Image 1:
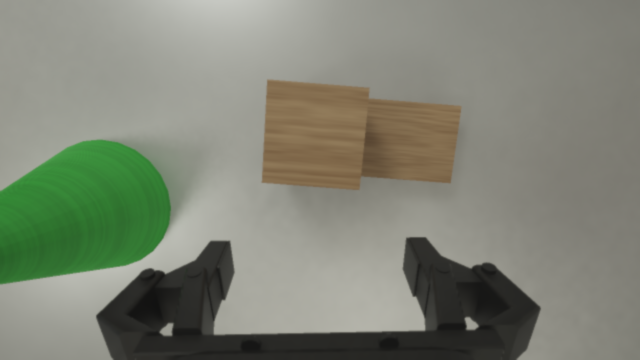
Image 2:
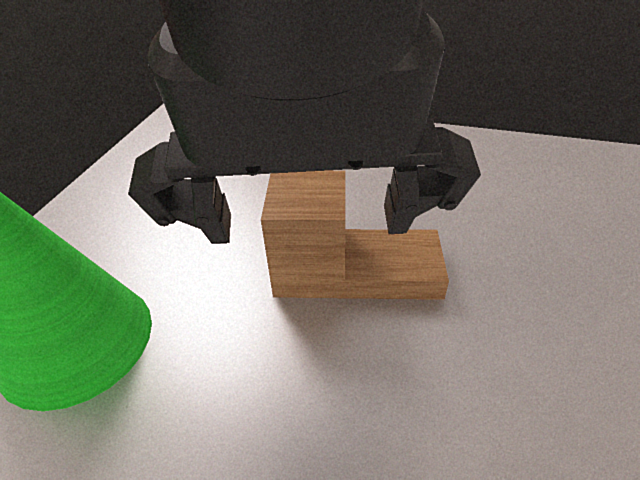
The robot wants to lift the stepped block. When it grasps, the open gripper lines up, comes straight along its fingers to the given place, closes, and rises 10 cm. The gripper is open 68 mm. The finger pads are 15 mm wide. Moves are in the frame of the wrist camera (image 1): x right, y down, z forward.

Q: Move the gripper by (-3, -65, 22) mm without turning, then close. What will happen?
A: It's held firmly, and lifts cleanly.

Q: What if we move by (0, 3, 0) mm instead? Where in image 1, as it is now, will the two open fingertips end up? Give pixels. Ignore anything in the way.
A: (232, 263) and (404, 260)

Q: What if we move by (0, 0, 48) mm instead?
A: (255, 236) and (381, 234)

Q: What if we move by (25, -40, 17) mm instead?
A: (297, 157) and (449, 155)

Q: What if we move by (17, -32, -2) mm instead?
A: (275, 175) and (449, 172)
